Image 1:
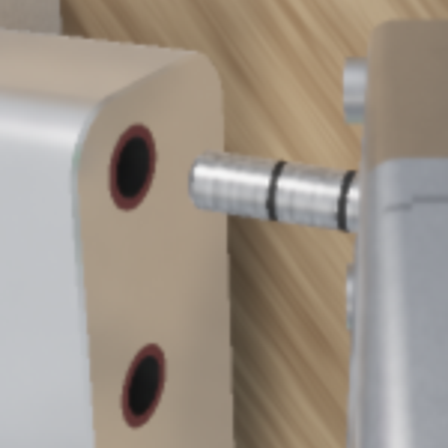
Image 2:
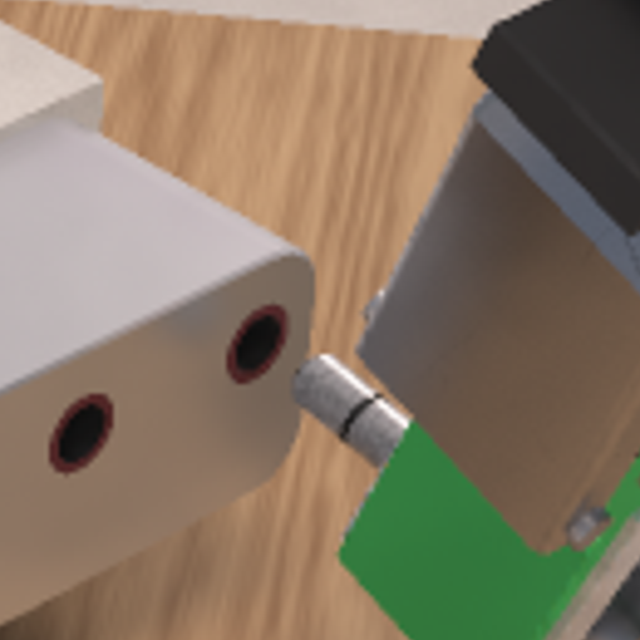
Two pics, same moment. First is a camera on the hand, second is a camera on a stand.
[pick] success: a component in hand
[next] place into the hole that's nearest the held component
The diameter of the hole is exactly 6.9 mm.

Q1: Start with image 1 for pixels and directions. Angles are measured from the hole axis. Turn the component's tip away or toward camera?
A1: away

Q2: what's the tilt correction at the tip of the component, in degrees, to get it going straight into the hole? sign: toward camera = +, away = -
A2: -8°
